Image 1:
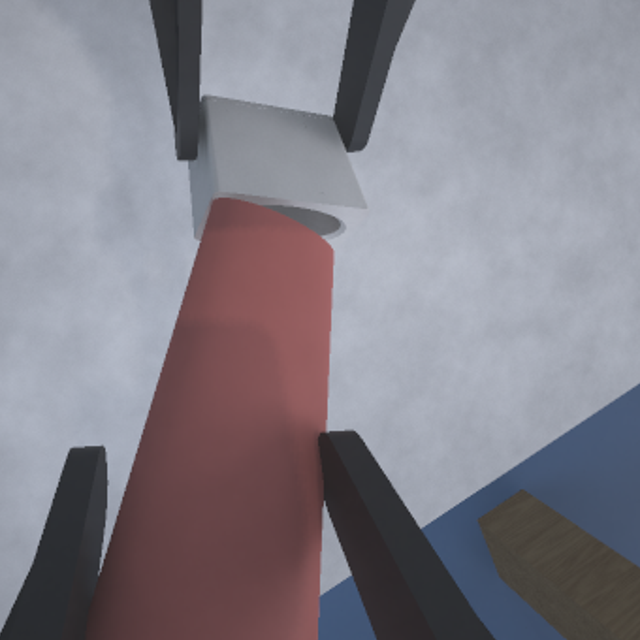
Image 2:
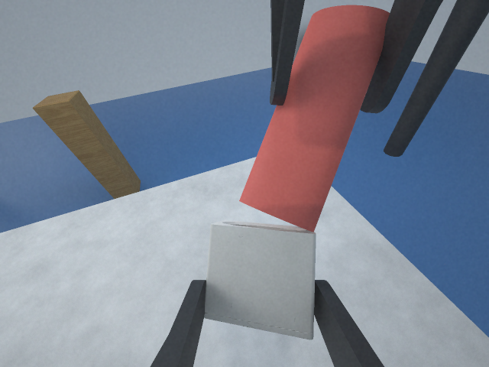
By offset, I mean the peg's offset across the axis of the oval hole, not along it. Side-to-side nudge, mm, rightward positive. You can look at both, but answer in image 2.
-4.3 mm

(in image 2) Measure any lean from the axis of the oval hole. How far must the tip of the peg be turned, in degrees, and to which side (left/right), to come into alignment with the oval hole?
18.1 degrees, right

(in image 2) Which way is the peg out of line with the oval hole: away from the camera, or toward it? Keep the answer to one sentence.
It is out of line toward the camera.
